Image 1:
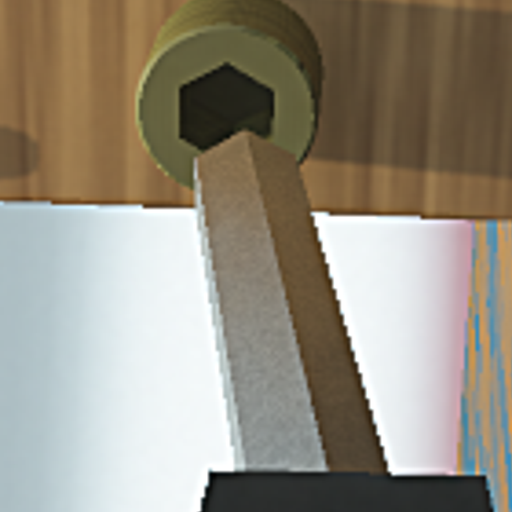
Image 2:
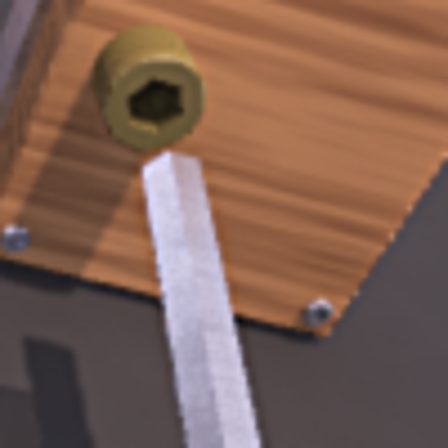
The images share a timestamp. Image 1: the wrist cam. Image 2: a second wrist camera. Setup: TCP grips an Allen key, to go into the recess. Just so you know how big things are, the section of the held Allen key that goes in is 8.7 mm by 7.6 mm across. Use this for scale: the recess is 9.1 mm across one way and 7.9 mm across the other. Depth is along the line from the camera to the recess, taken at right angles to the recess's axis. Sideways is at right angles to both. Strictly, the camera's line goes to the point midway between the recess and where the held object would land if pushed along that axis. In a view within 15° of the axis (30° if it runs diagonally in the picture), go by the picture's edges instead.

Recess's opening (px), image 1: (226, 114)
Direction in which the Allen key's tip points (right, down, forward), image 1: [-0.14, -0.39, 0.91]
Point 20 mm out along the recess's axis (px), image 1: (203, 204)
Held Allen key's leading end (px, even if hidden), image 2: (171, 173)
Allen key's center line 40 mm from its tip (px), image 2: (210, 386)

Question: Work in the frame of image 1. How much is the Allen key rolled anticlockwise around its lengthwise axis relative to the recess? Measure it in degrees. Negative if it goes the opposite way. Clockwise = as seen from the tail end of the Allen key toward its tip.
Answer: 1
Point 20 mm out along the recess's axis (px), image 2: (184, 172)
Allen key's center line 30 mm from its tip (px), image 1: (287, 372)
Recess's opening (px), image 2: (155, 105)
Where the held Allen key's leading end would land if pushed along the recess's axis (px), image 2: (149, 121)

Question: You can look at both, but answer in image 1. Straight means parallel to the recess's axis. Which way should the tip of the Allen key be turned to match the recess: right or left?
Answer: Right

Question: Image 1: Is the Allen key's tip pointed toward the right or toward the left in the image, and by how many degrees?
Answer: Toward the left, 9°
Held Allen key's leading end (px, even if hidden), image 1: (244, 180)

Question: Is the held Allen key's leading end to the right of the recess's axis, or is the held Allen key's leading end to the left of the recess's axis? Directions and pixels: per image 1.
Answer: Right

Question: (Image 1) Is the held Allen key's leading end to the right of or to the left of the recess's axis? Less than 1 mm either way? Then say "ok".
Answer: Right
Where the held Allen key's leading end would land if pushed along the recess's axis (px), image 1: (258, 112)
